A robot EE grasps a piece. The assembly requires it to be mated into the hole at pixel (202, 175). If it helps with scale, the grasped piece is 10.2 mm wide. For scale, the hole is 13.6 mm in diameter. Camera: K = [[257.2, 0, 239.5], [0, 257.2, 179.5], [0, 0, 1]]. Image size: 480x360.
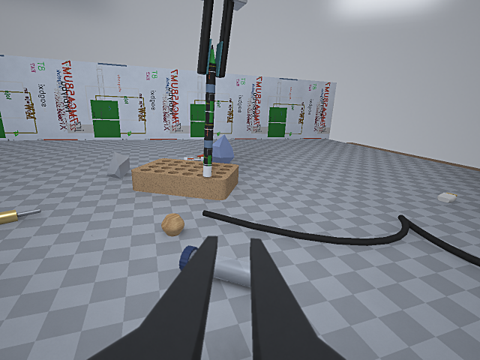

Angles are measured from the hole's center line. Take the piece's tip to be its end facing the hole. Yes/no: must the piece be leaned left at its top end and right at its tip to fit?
yes
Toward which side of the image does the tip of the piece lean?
Left
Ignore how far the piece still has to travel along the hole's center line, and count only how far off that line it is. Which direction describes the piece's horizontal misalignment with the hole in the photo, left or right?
Right
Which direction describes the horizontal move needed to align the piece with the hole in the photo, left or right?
Left
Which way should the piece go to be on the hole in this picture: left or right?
left
